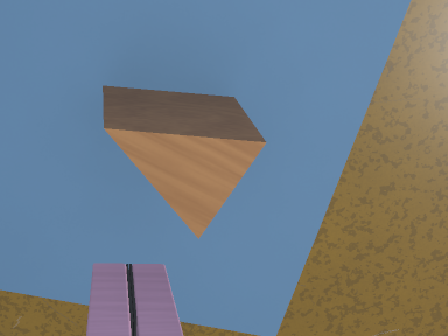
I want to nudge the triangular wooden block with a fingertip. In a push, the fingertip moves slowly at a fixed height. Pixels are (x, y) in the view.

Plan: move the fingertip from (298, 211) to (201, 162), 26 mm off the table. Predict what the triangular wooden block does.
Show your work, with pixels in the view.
In the view, it goes mostly left.
The center of mass is at (180, 144). Projected to the push's height, it's at (183, 152).
The push's line passes through the center of mass.
Pushing left, through the center of mass, slides it with almost no turn.
Answer: It slides along with almost no turn.
